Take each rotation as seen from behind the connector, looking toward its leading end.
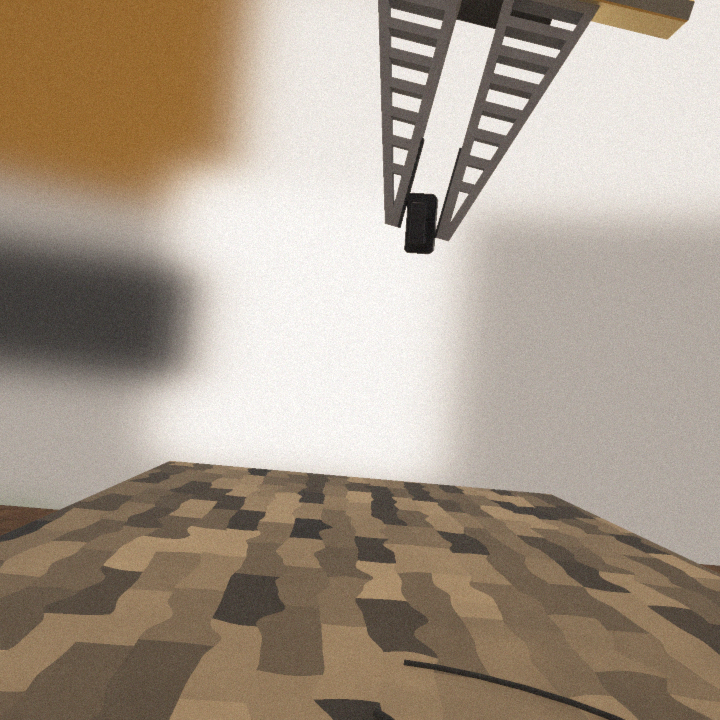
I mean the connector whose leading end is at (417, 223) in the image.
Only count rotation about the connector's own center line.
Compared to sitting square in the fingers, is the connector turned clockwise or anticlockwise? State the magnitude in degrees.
Clockwise, 11.6°
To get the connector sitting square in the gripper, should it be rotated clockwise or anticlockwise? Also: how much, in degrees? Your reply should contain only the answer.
Anticlockwise, 11.6°
